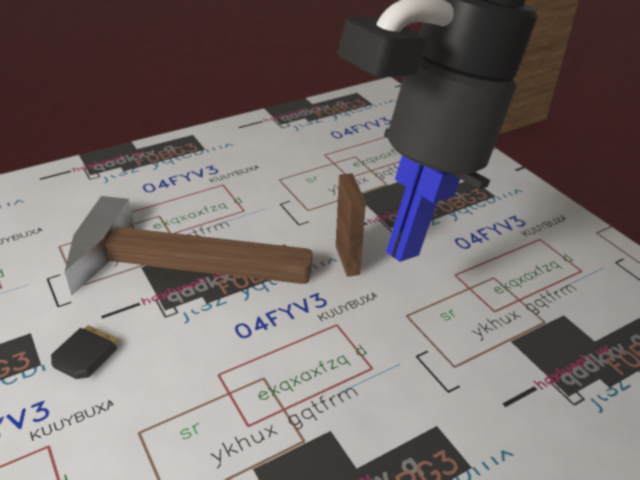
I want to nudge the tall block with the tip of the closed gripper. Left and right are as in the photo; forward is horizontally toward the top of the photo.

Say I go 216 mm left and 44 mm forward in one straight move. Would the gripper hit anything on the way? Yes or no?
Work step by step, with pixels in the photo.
Path of the gripper's tip: (402, 254) to (132, 214)
Height above the table: 66 mm to 66 mm
Nothing is in the way.
Answer: No
